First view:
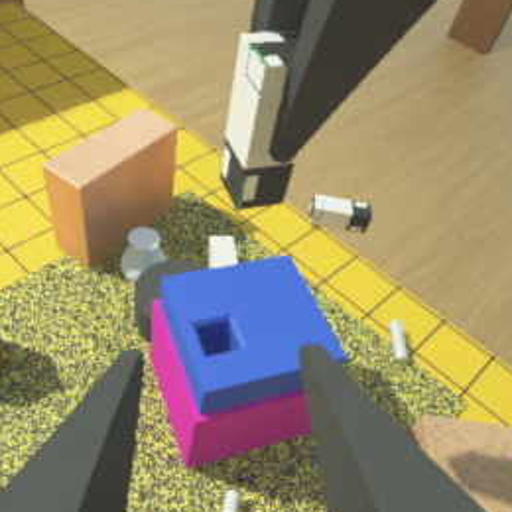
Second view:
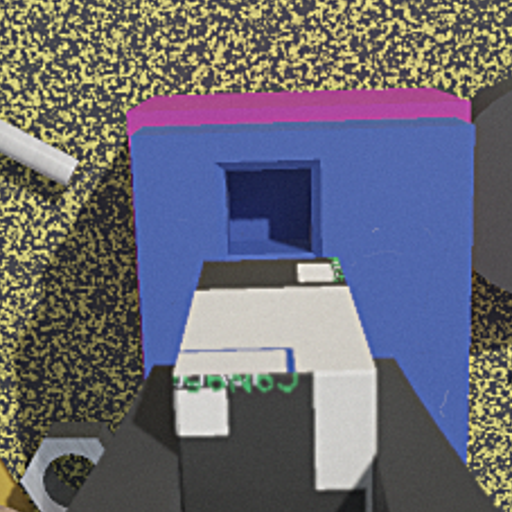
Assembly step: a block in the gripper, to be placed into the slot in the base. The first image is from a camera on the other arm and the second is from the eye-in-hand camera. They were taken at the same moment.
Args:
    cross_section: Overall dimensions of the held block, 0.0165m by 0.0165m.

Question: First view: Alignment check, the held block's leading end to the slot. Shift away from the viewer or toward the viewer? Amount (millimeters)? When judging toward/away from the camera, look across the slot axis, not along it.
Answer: 0.0 mm
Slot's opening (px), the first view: [218, 335]
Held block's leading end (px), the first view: [250, 191]
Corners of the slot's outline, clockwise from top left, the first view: [195, 324], [229, 317], [242, 346], [207, 354]
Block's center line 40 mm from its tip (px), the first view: [276, 72]
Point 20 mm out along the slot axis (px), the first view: [224, 309]
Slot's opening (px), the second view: [269, 213]
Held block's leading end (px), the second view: [272, 323]
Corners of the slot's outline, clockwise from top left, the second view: [224, 172], [311, 169], [312, 254], [227, 257]
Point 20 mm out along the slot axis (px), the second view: [269, 231]
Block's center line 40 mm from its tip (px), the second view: [276, 440]
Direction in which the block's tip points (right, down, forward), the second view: [0.00, -0.27, 0.96]
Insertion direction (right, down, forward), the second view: [0.00, -0.27, 0.96]
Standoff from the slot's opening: 83.5 mm
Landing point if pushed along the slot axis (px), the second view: [269, 213]
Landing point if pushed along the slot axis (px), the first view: [218, 335]
